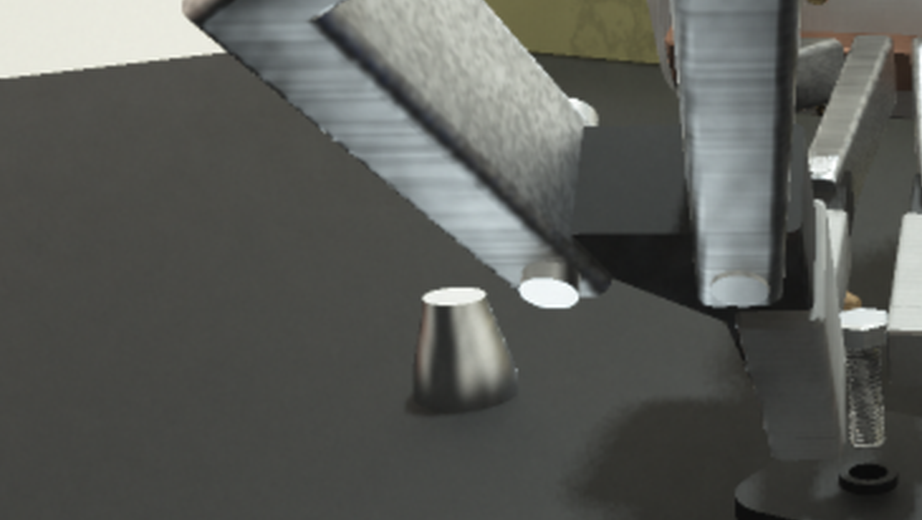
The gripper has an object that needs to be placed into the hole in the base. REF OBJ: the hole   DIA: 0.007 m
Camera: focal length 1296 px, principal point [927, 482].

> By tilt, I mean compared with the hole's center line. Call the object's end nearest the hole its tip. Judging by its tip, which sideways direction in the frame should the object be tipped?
Left

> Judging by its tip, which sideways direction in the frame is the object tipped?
Right
